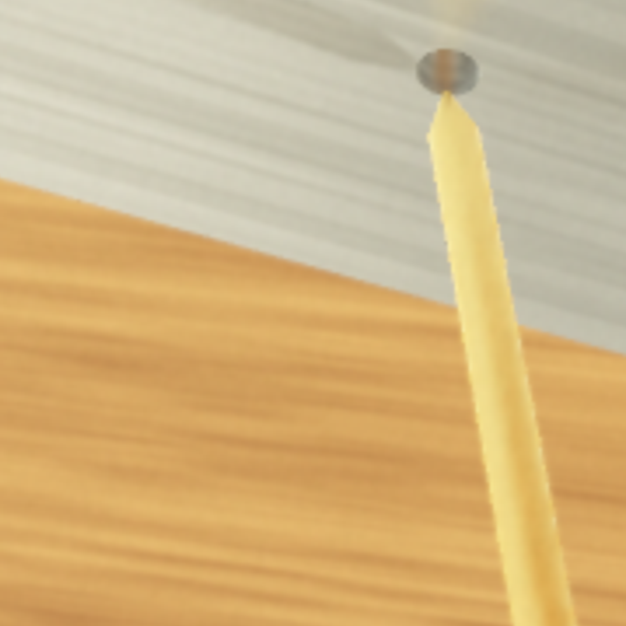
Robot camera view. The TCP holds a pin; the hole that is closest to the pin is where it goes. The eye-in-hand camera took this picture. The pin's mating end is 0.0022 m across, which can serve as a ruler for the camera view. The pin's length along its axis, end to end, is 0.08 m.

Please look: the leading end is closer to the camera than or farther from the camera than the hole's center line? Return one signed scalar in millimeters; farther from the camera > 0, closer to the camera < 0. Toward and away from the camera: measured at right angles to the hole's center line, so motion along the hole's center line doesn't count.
0.0

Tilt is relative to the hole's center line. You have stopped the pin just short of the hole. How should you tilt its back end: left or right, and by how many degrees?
Left, 8°

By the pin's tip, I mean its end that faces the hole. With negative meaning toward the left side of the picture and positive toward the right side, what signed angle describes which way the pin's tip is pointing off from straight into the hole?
-8°

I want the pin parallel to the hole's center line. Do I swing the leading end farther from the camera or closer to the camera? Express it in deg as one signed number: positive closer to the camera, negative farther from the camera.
+13

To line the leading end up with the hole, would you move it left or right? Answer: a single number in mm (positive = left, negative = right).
0.0

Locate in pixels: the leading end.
(446, 94)

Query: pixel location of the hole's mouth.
(447, 72)

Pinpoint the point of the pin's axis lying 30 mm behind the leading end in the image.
(531, 554)

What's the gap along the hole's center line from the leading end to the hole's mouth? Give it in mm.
1.3 mm

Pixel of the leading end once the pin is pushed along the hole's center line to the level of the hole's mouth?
(447, 72)

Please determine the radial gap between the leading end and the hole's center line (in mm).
0.0 mm
